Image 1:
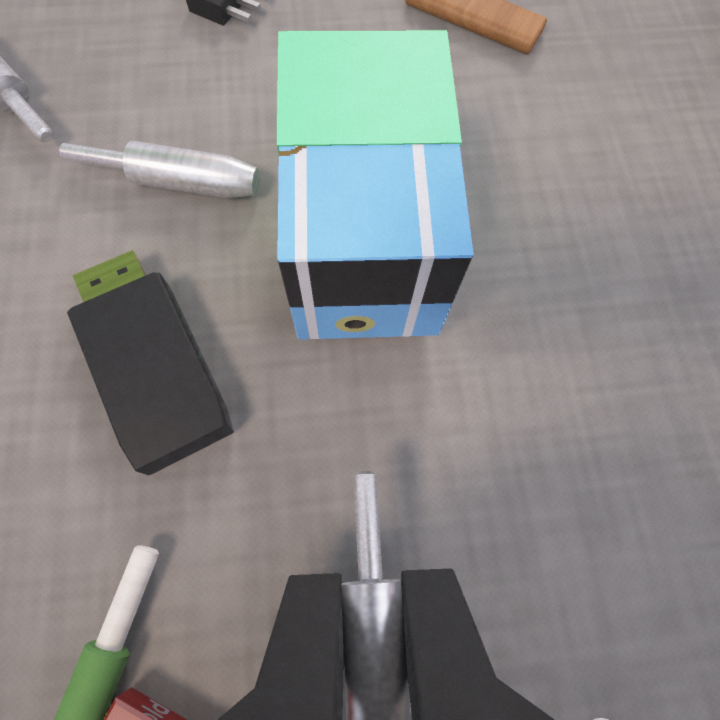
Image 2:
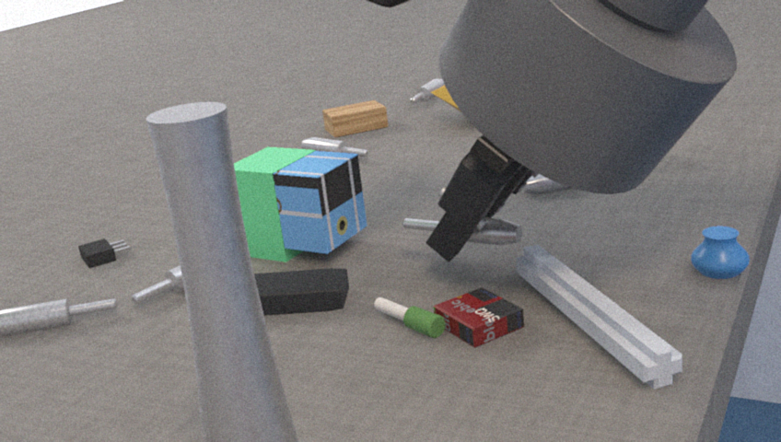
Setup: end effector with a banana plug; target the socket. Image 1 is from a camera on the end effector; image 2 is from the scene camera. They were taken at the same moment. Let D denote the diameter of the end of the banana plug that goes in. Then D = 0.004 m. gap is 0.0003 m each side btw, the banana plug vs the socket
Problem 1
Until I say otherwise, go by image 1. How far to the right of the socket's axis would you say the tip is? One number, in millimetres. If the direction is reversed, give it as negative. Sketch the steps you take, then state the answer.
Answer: Tip at [364, 472], socket at [355, 324]
Gap along the axis ≈ 30.1 mm
Pushed straight in, it lands at [357, 316]
Its miss has a component of 2.9 px to the right
Scale that way ≈ 5.01 px/mm
Offset = 2.9 / 5.01 = 0.6 mm
=> 0.6
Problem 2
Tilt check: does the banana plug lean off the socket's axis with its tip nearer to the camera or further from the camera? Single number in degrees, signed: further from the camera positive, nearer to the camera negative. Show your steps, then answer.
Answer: If it were straight, the banana plug would be seen about 83° from end-on
It's seen about 82° from end-on
Its rear end leans 83 - 82 = 1° nearer to the camera, so its tip points further from the camera
=> 1
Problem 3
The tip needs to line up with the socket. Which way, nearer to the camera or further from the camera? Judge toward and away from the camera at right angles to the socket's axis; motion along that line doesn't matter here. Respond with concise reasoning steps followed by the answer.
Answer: Image 1: tip at [364, 472], socket at [355, 324]
Image 2: tip at [404, 223], socket at [342, 225]
Let g be the gap along the axis, d the offset away from image 1's camera, and s the offset to the right in image 1
s ≈ 0.6 mm
In image 1 it looks 26.1 mm out along the axis: 0.92 g + 0.4 d = 26.1
In image 2 it looks -3.6 mm across the axis (down is positive): 0.89 d - 0.45 s = -3.6
Solving: g = 30.0 mm, d = -3.7 mm
=> Further
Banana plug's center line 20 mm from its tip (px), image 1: [371, 595]
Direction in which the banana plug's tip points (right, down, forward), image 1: [-0.06, -0.94, 0.33]
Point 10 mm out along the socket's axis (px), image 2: [362, 227]
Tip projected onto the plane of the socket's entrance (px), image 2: [341, 216]
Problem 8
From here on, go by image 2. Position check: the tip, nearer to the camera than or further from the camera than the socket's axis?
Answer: Nearer
